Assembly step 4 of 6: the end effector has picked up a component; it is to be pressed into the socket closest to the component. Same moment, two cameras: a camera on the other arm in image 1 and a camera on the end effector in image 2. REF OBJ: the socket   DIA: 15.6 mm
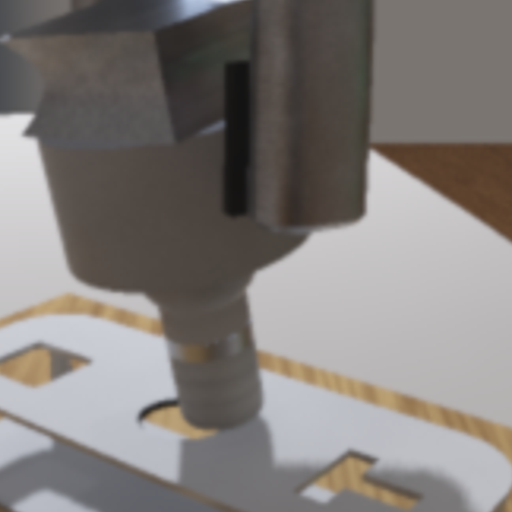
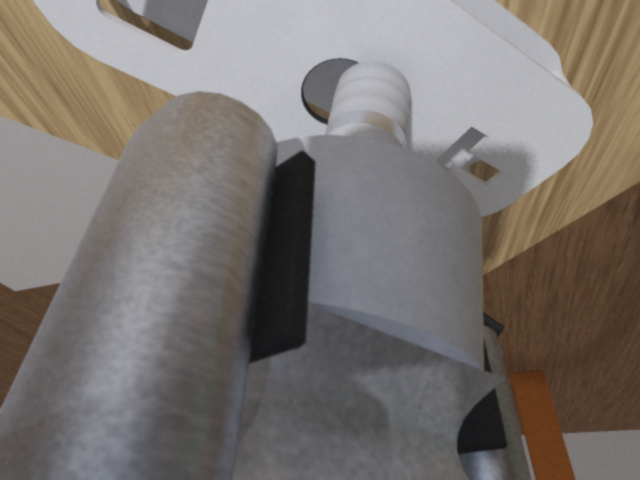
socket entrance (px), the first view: [182, 417]
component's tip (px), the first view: [223, 408]
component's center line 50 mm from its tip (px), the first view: [171, 142]
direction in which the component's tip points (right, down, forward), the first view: [0.17, 0.85, 0.50]
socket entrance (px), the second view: [339, 94]
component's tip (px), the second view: [373, 92]
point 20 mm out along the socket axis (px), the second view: [339, 158]
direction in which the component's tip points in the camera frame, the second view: [0.17, -0.85, 0.50]
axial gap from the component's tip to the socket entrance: 2 mm
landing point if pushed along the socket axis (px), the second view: [373, 87]
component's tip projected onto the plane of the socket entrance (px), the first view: [223, 415]

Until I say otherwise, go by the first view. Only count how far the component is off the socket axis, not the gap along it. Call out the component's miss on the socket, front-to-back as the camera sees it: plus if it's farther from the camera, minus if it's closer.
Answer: +1 mm

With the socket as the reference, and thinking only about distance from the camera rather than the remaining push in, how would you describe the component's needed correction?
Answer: Closer to the camera

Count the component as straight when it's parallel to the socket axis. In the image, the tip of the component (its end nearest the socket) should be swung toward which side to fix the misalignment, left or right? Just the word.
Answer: left

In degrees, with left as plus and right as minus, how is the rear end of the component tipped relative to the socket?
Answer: +10°

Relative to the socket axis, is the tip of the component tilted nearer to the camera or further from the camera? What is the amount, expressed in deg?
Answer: further, 5 deg
